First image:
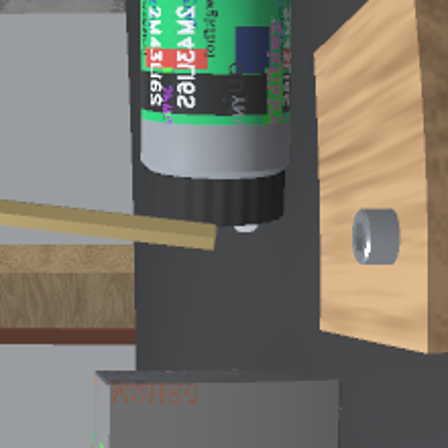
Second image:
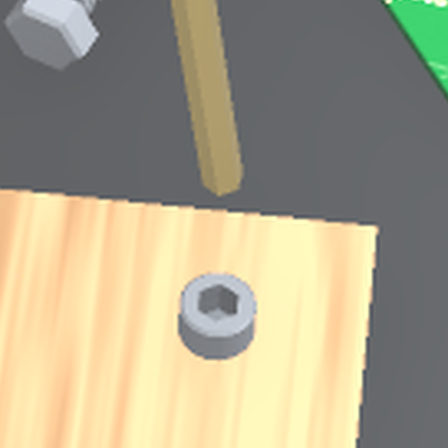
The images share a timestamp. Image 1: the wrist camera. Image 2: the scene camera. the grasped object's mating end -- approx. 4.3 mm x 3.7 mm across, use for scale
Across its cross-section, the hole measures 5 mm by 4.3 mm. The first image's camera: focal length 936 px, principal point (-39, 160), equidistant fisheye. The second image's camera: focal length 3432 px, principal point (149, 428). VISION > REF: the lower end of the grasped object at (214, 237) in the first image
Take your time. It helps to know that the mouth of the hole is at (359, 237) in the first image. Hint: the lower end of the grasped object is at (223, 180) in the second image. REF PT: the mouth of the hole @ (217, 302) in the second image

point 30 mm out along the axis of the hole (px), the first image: (165, 238)
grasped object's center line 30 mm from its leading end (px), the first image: (14, 213)
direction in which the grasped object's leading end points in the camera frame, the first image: [0.98, 0.11, -0.17]
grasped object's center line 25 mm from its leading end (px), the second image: (199, 39)
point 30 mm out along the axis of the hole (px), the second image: (226, 144)
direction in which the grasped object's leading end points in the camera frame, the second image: [0.11, 0.49, 0.87]
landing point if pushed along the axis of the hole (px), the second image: (216, 297)
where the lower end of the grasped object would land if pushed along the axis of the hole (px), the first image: (360, 235)

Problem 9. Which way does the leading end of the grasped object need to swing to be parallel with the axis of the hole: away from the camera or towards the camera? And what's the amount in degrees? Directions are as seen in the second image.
towards, 2°

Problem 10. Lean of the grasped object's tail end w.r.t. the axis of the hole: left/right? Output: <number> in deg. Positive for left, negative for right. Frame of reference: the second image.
+7

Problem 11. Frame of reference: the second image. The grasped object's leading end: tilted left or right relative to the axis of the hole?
right

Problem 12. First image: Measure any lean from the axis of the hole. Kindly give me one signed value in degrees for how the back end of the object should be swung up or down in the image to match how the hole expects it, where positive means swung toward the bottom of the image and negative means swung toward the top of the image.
+7°

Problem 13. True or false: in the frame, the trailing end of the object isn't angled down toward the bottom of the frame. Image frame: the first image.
True
